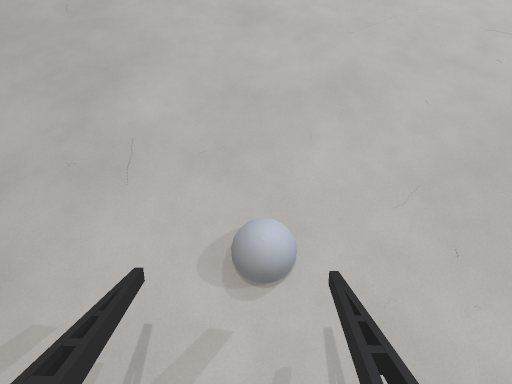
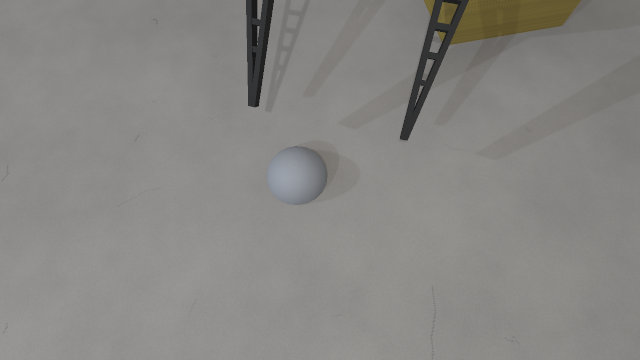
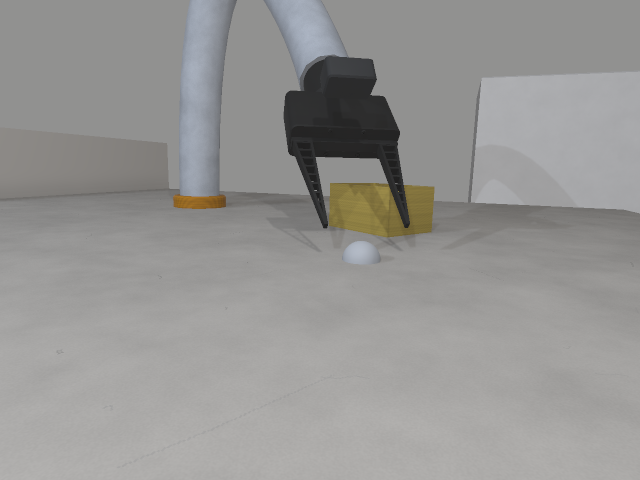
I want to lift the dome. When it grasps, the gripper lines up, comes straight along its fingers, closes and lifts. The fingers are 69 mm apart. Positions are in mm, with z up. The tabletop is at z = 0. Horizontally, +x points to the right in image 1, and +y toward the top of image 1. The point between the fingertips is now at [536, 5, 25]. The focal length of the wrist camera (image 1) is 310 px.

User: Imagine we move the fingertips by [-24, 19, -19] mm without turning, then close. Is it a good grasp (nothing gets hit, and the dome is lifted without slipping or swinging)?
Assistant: No.
